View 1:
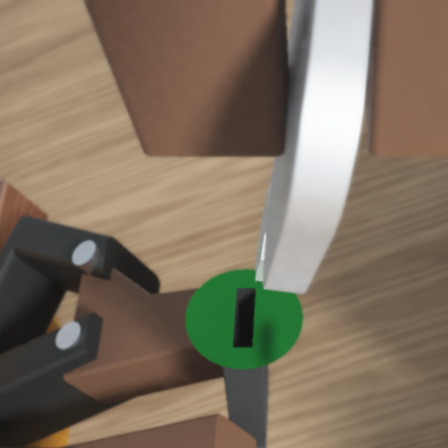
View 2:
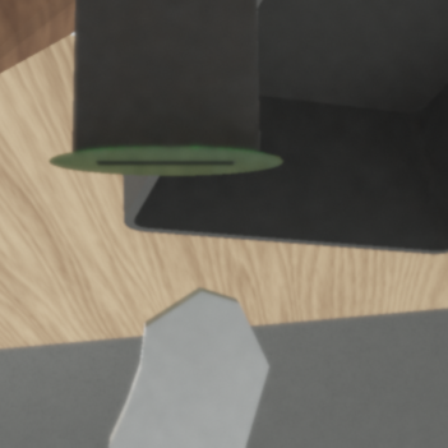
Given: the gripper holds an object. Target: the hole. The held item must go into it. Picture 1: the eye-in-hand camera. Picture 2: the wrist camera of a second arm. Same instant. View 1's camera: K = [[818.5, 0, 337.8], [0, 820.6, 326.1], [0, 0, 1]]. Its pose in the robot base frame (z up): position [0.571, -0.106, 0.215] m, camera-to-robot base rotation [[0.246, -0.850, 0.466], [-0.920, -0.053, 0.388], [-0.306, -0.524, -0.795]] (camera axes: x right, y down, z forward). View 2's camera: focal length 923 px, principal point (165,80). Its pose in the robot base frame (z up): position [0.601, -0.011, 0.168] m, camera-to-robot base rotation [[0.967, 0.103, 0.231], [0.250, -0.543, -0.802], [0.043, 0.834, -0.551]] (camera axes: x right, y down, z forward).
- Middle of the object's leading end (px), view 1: (265,257)
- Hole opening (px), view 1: (244,317)
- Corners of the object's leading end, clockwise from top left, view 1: (257,246), (275,248), (272,268), (255,266)
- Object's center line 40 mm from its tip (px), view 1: (317,69)
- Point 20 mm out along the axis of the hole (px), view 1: (237,210)
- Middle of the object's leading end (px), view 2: (219,295)
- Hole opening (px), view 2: (165,162)
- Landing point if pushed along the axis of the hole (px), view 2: (217,167)
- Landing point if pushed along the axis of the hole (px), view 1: (266,295)
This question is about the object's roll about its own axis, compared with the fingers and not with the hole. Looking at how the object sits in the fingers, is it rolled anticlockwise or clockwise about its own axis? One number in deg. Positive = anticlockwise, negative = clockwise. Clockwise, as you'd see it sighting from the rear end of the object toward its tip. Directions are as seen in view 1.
-5.0
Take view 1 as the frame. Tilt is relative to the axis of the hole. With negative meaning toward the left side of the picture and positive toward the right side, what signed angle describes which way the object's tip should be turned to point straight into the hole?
+4.9°
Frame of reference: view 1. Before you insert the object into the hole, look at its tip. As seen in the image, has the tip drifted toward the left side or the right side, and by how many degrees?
The left side, 4.9 degrees
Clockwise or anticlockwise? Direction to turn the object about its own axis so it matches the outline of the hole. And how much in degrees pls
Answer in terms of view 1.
Anticlockwise, 2.9°
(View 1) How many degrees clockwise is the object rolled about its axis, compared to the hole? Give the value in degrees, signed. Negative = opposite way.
2.9
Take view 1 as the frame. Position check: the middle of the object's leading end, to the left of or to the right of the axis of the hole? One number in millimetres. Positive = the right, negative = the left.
3
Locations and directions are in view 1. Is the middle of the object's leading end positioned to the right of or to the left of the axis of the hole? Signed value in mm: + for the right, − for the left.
3
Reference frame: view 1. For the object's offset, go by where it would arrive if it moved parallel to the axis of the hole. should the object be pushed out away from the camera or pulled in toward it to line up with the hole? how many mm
pulled in toward the camera, 3 mm
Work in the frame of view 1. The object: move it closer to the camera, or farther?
Closer
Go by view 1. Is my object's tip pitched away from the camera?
Yes.
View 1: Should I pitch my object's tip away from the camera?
No.
